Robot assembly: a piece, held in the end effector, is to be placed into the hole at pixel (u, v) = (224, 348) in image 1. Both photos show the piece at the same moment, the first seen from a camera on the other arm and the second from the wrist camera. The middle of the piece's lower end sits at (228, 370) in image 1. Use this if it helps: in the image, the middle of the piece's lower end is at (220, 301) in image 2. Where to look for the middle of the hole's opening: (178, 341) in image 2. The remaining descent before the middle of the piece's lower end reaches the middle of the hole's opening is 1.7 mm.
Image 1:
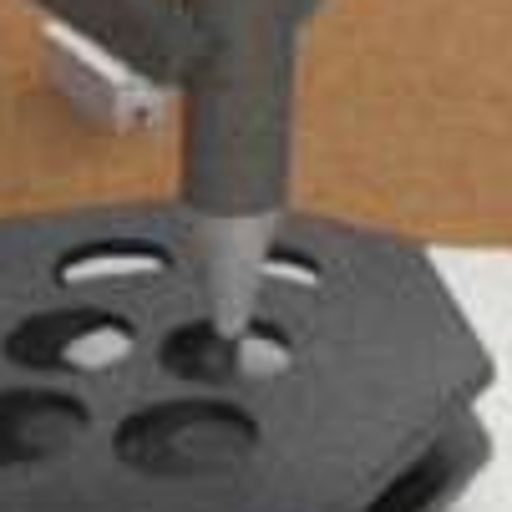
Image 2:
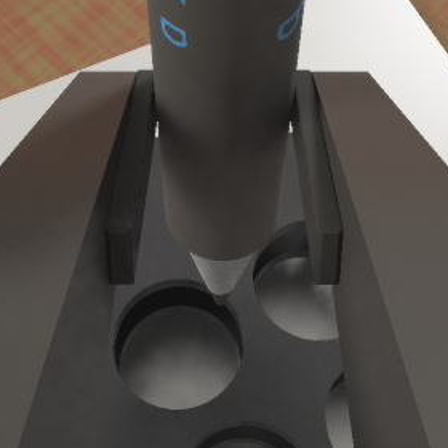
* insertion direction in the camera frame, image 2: [-0.02, 0.50, 0.86]
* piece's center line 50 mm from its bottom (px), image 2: (223, 145)
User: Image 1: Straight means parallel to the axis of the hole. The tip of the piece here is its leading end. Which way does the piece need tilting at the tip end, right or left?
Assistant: Right
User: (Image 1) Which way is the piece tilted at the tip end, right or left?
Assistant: Left
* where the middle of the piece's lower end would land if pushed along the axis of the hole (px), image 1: (229, 378)
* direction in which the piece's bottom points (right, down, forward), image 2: [-0.01, 0.58, 0.81]
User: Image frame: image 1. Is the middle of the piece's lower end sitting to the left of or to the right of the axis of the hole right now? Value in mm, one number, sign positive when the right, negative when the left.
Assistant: 0.5
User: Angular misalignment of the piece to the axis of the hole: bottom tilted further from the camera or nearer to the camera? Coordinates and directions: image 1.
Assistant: further
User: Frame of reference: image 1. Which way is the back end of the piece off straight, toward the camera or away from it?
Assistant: Toward the camera, by 3°.
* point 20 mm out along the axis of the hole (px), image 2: (175, 305)
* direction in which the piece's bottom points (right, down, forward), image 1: [-0.03, 0.84, 0.54]
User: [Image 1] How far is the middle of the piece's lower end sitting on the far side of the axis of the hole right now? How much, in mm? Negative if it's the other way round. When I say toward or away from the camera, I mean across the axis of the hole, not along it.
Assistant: -10.1
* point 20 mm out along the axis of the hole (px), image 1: (217, 242)
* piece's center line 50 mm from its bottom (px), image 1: (237, 90)
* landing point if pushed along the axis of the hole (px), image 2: (220, 304)
